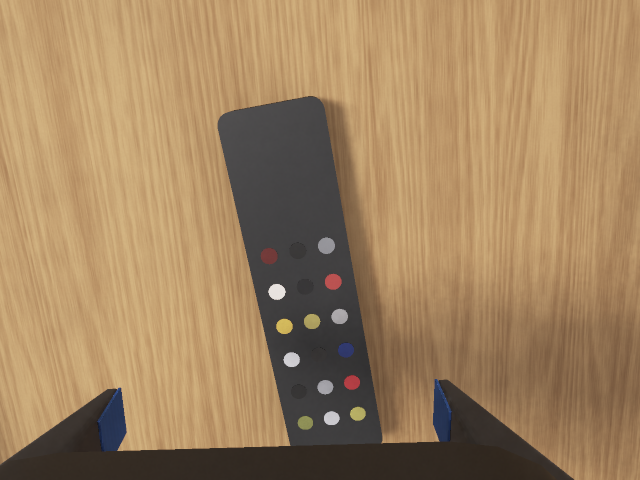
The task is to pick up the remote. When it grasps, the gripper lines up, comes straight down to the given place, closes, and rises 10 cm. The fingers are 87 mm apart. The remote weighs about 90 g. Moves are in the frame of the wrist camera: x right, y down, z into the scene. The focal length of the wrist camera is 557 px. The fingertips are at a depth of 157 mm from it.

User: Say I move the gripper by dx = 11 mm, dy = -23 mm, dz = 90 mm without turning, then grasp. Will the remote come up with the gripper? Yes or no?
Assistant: Yes
